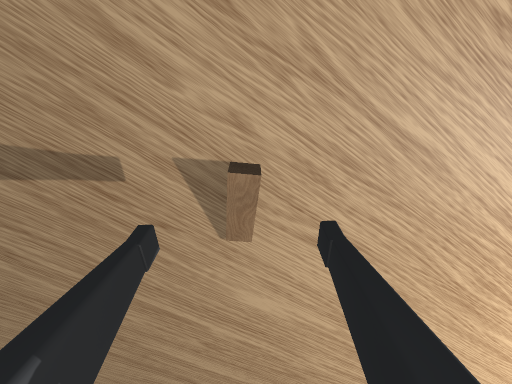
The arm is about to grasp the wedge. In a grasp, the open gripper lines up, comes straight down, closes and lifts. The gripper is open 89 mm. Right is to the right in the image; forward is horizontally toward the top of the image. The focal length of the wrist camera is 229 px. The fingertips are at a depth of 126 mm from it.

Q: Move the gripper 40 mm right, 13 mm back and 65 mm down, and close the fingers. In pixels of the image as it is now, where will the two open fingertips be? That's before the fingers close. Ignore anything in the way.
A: [237, 199] and [344, 197]

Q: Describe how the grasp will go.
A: A finger hits the wedge on the way in.
